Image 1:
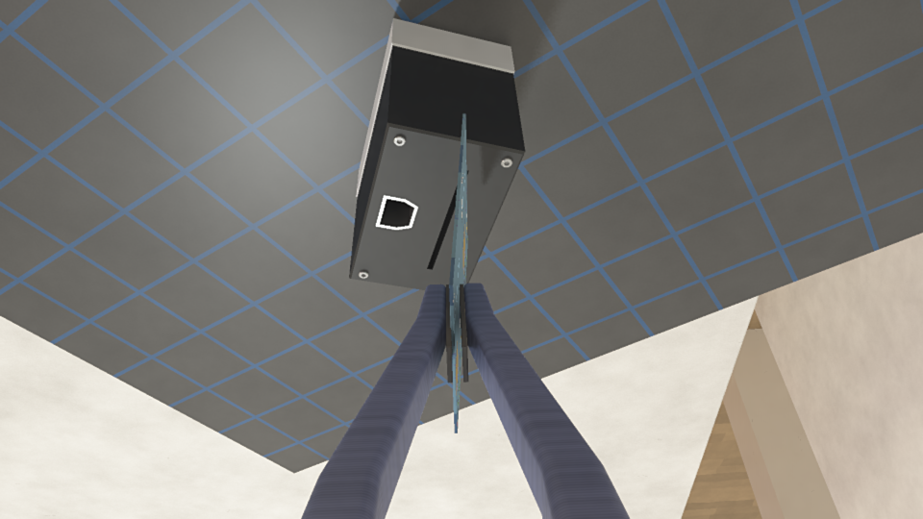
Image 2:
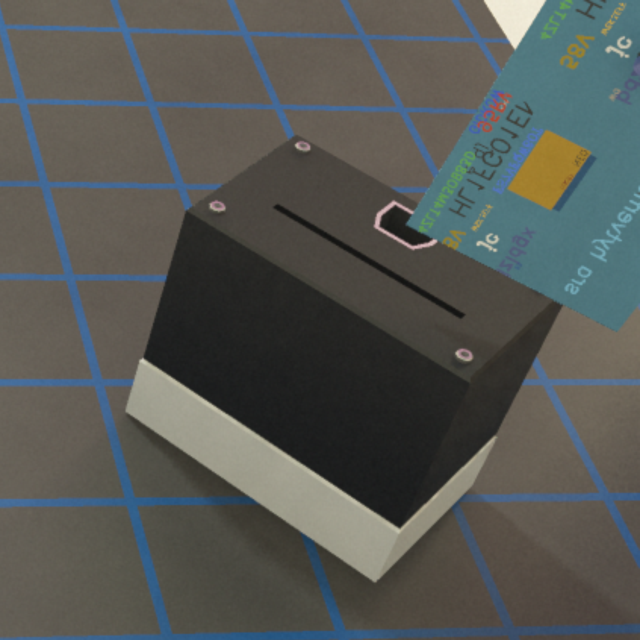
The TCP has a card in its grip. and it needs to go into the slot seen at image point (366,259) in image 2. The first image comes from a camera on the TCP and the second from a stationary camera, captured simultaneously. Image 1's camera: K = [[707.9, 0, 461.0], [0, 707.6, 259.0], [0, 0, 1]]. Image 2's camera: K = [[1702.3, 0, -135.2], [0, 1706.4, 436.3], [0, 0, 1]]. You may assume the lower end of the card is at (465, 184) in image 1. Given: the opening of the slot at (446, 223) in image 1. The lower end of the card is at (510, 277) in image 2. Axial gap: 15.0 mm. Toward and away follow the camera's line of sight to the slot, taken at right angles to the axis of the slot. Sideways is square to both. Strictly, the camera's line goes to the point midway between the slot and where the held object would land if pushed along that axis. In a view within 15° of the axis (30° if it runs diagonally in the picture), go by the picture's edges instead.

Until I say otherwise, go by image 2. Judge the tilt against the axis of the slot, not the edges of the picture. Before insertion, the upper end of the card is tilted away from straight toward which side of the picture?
Right

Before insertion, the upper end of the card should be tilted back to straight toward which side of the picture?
Left

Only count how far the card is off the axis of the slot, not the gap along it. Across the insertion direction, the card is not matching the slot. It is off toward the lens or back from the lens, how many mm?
Toward the lens, 7 mm.

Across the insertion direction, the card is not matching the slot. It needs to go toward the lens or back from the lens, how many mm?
Back from the lens, 7 mm.

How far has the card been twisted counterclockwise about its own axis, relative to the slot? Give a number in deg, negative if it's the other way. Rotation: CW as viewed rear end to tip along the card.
17
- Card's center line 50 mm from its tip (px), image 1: (459, 275)
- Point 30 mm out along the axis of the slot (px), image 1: (448, 279)
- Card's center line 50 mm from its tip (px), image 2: (630, 106)
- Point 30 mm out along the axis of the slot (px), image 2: (405, 162)
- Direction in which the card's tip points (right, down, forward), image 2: [-0.25, 0.67, 0.70]
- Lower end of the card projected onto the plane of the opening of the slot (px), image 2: (487, 324)
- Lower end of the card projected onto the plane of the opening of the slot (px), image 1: (464, 157)
